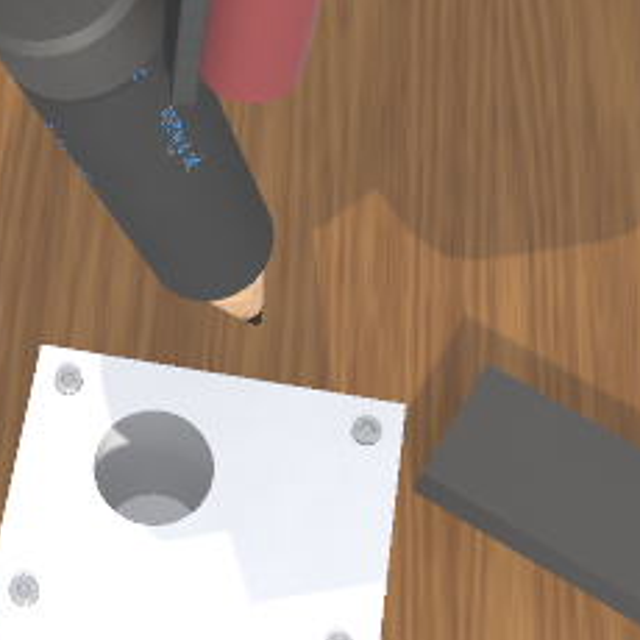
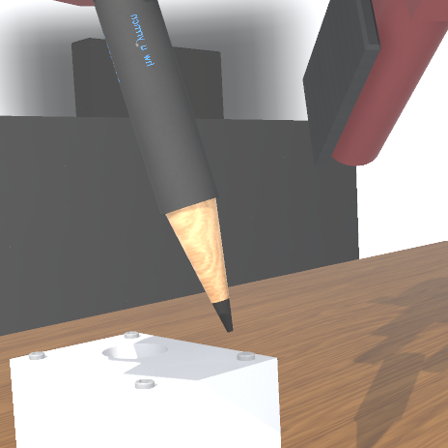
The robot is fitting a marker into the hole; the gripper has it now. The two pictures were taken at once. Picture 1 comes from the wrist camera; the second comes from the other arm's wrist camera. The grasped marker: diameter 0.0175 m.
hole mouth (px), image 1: [153, 467]
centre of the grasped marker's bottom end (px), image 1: [255, 320]
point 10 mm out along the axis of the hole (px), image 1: [153, 445]
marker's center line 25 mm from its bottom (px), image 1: [226, 269]
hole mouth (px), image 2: [134, 350]
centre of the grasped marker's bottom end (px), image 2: [230, 331]
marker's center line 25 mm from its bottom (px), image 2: [203, 248]
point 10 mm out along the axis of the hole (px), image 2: [132, 315]
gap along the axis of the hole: 2.4 mm
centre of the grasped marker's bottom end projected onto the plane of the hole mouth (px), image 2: [230, 339]
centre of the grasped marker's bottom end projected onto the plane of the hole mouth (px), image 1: [254, 326]
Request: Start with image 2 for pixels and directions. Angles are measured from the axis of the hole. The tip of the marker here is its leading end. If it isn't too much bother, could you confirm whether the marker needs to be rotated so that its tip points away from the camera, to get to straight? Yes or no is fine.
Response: Yes
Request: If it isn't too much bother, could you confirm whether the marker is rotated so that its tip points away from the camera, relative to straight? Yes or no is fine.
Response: No
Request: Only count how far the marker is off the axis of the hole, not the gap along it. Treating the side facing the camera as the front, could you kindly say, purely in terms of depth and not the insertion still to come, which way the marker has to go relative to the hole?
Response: Toward the front
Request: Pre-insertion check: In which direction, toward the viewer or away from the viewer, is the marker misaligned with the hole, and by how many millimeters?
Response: Away from the viewer, 8.7 mm
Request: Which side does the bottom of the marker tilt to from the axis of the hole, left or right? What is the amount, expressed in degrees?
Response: 14 deg right
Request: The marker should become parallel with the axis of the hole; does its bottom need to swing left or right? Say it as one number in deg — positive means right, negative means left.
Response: -14
